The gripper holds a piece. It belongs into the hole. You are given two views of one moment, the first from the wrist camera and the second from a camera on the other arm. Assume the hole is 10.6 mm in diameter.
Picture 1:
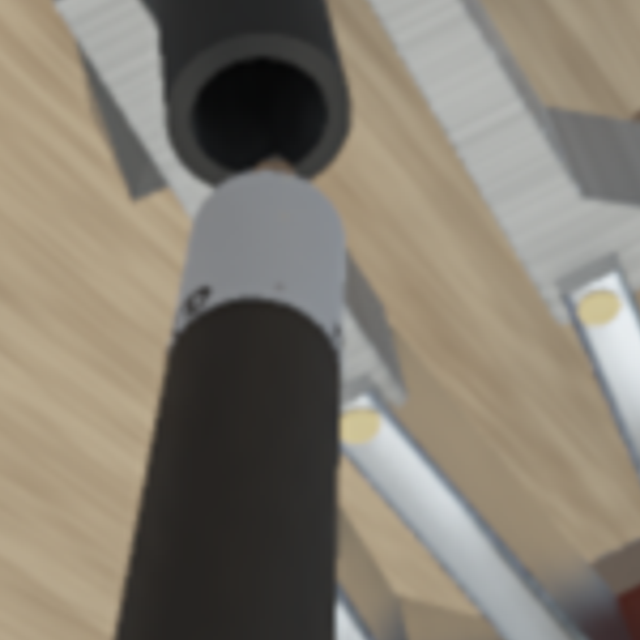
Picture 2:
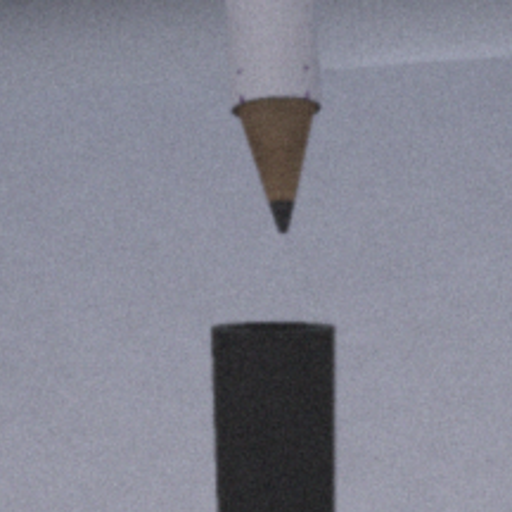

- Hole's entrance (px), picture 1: (259, 117)
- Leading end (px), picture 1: (276, 162)
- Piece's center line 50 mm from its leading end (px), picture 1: (233, 564)
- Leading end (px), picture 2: (283, 233)
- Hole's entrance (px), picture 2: (273, 326)
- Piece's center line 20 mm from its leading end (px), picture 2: (272, 47)
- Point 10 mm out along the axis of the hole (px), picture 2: (271, 235)
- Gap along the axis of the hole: 0.0103 m
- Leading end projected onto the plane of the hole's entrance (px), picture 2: (284, 325)
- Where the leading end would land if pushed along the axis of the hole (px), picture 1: (263, 93)

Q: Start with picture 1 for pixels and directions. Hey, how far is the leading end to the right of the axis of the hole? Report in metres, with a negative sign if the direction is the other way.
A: 0.0006

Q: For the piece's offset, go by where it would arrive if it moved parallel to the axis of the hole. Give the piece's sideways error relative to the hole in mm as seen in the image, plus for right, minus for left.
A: +0.6 mm

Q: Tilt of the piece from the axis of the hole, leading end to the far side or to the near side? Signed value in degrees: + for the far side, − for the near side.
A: 9

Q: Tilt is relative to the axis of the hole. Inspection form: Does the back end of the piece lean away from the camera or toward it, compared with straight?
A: The back end leans 9° toward the camera.

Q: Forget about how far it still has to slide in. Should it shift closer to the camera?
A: No

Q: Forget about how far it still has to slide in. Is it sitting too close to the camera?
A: Yes

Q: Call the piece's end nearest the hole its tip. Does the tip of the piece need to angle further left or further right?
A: Further left

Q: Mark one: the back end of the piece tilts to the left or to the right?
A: left

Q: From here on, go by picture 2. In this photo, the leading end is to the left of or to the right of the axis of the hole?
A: Right

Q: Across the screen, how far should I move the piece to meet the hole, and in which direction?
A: 1.4 mm to the left
